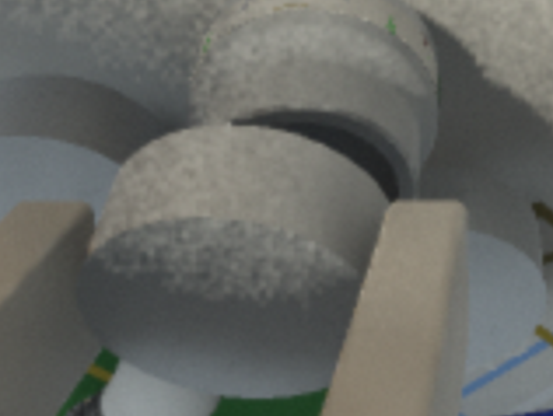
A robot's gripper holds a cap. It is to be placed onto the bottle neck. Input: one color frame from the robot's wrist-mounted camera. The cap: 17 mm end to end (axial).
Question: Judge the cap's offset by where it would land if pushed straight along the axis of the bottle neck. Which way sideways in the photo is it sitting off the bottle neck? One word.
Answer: left

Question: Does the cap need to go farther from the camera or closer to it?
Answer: Farther from the camera, by 2.3 mm.

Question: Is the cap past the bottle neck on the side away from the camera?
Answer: No

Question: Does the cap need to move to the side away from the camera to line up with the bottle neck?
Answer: Yes

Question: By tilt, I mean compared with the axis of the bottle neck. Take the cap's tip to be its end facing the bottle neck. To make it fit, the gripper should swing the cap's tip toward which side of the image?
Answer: Left

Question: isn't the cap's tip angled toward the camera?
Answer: yes

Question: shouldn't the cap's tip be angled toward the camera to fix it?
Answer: no

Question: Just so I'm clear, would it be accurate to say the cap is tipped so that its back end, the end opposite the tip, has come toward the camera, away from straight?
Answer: No
